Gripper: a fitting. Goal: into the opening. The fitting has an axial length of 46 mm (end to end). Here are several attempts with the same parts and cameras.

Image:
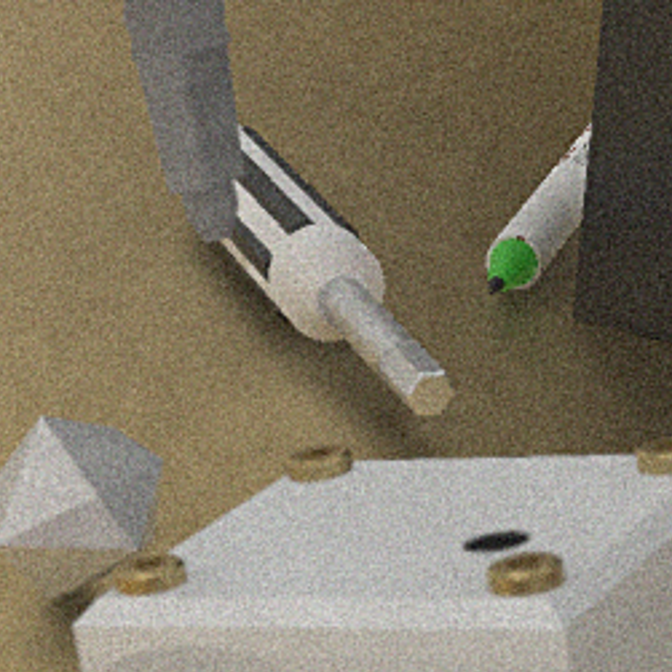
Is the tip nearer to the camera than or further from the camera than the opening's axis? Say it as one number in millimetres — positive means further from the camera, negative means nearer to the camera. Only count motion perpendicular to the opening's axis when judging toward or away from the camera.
+24.9
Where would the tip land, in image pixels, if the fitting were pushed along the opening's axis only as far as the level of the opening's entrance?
[264, 504]

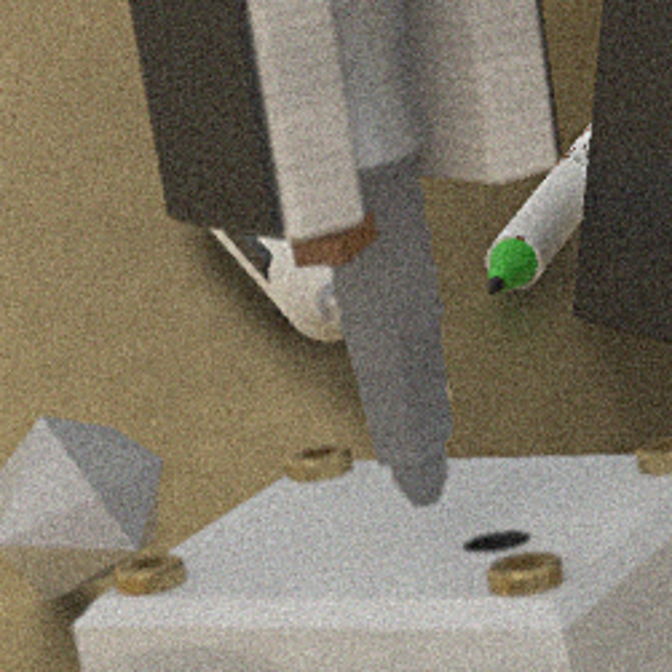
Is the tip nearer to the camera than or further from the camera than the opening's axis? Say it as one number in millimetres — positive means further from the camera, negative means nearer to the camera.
+5.5
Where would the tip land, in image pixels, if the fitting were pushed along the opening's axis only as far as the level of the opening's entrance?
[430, 534]

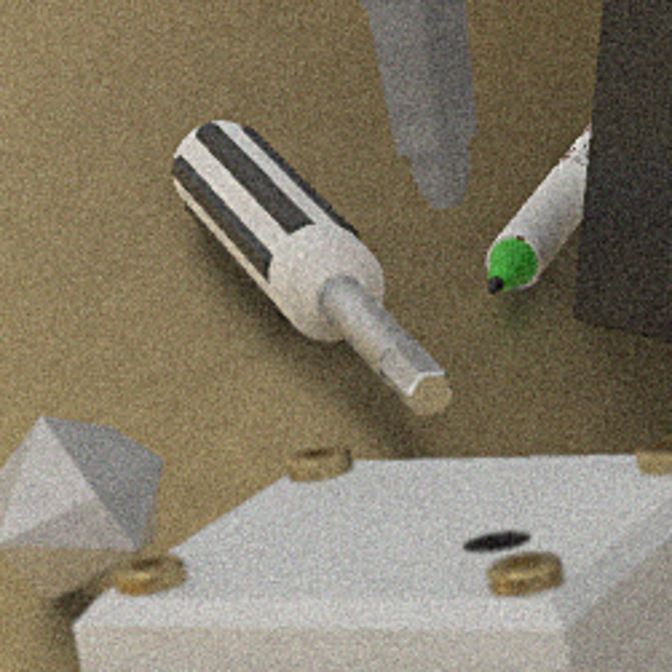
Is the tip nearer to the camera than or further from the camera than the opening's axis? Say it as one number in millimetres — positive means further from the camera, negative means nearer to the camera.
0.0
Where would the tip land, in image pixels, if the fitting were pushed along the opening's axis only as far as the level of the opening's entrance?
[497, 541]

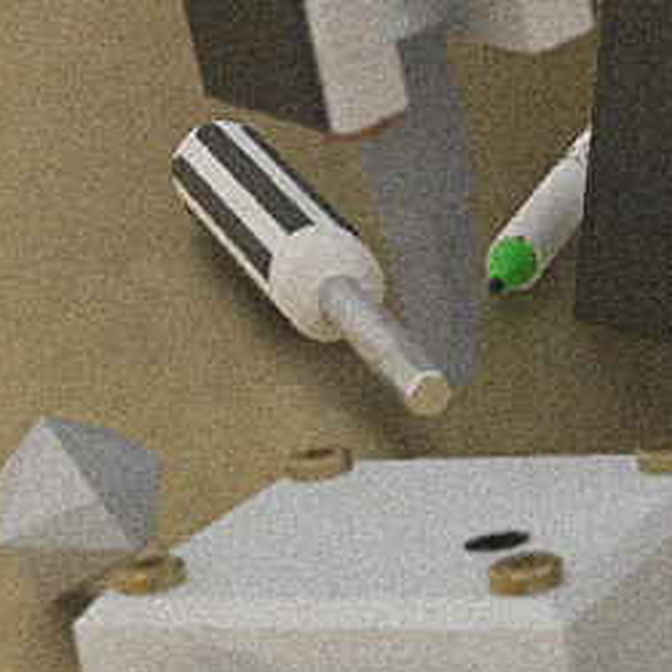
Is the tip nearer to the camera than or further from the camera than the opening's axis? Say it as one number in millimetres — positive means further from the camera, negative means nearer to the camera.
+6.9
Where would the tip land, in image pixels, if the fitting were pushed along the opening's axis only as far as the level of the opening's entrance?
[482, 521]

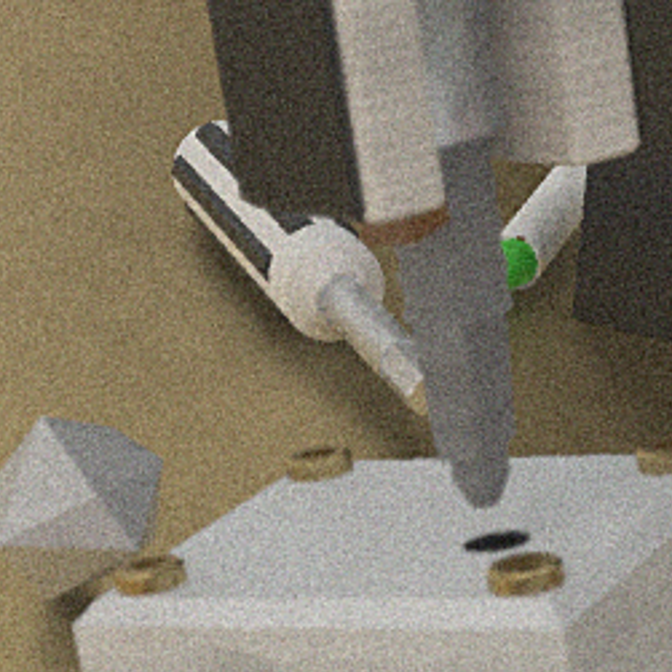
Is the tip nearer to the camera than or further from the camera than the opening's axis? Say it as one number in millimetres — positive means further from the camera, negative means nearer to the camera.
-1.5
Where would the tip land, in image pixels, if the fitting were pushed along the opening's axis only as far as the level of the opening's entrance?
[491, 547]
